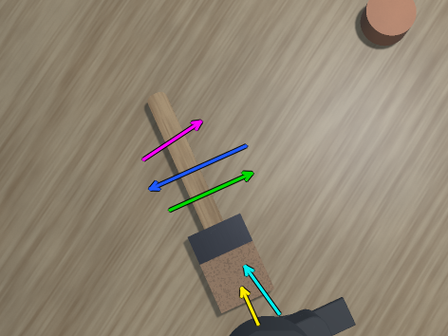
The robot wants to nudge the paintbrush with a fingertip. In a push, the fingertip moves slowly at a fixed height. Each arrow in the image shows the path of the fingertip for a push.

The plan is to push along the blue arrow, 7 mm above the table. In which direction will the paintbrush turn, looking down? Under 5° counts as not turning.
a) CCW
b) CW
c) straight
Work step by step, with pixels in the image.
The push goes from (245, 146) to (150, 188).
In the image, it goes mostly left.
The center of mass is at (211, 220).
The push's line passes above the center of mass.
Pushing left, above the center of mass, turns it counterclockwise.
Answer: a
